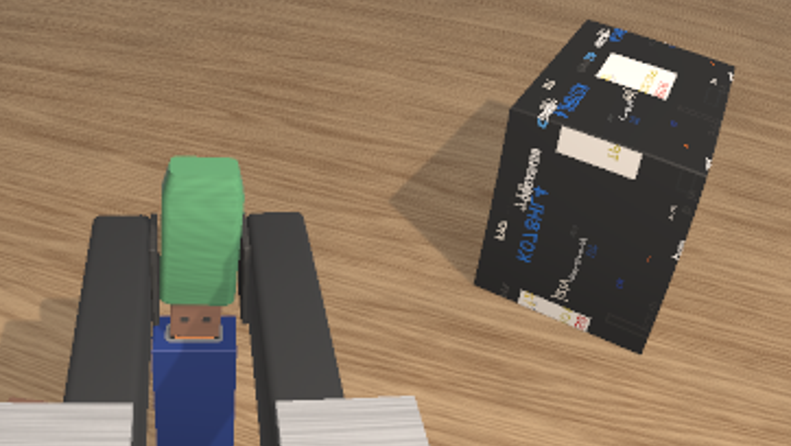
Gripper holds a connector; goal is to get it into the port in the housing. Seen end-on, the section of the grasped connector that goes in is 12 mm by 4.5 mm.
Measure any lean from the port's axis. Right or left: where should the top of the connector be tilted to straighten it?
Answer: left

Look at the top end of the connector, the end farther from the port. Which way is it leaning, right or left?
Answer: Right

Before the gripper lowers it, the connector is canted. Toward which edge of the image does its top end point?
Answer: Right
